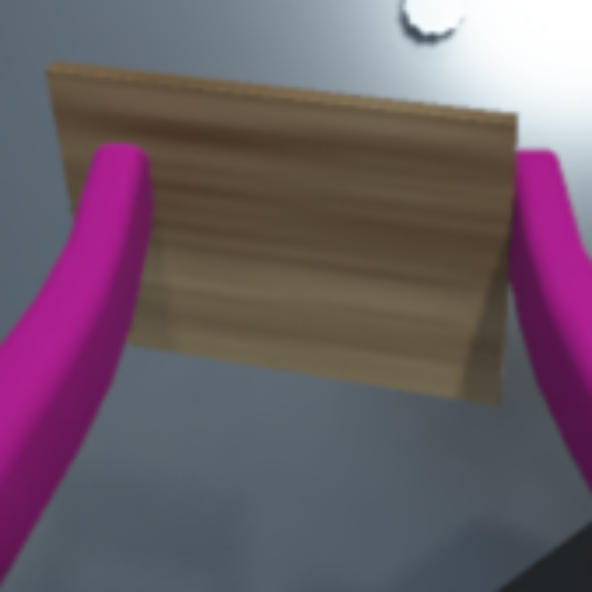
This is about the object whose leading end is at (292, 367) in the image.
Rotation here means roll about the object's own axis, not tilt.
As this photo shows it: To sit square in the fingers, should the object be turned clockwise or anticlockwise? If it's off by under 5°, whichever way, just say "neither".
anticlockwise
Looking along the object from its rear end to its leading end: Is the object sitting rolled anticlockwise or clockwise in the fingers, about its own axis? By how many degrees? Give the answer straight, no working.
clockwise, 16°
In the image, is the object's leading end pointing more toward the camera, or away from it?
away
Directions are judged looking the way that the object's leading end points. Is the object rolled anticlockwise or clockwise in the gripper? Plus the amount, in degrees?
clockwise, 16°
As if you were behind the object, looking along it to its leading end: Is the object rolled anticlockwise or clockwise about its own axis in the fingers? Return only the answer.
clockwise
